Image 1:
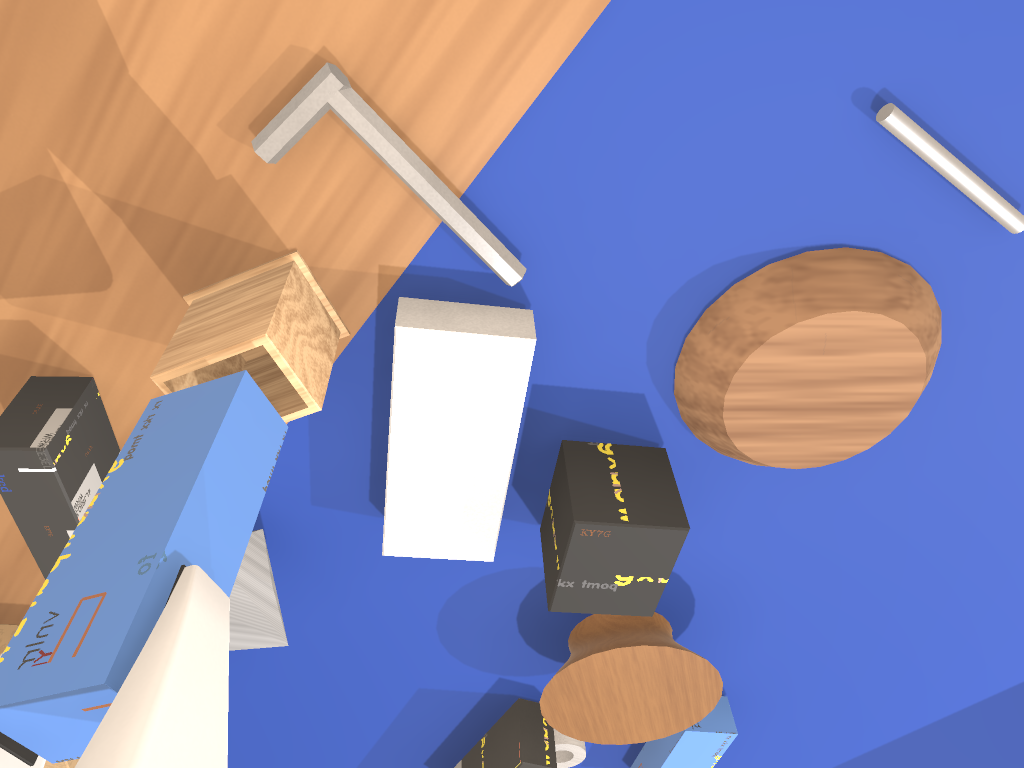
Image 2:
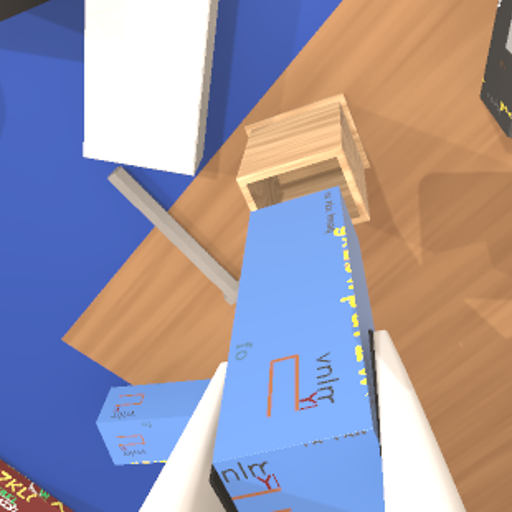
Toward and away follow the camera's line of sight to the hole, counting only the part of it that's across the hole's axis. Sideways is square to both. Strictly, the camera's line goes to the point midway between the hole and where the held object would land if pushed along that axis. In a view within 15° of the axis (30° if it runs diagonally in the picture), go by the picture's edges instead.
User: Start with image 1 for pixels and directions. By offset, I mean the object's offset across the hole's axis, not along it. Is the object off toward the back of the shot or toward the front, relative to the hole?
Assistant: Toward the front

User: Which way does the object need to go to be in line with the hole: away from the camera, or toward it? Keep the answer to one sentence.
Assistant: It needs to go away from the camera.

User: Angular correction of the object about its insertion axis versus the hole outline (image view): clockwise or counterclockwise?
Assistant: counterclockwise

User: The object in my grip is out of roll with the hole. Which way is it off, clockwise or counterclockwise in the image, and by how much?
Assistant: Clockwise, by 2°.

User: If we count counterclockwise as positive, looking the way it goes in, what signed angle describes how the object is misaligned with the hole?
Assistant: -2°

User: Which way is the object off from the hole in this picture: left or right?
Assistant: left

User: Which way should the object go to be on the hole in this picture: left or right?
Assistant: right

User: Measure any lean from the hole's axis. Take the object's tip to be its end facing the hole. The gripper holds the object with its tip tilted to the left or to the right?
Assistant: The tip is tilted to the right.

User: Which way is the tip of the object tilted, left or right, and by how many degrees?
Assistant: Right, 2 degrees

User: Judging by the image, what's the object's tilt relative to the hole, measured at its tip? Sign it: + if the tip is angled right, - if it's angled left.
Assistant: 2°

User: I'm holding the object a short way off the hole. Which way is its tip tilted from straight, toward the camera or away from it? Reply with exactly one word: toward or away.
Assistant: toward

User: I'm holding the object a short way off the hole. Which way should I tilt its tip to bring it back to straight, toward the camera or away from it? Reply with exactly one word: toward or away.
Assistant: away

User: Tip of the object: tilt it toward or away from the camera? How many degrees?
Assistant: Away, 3°
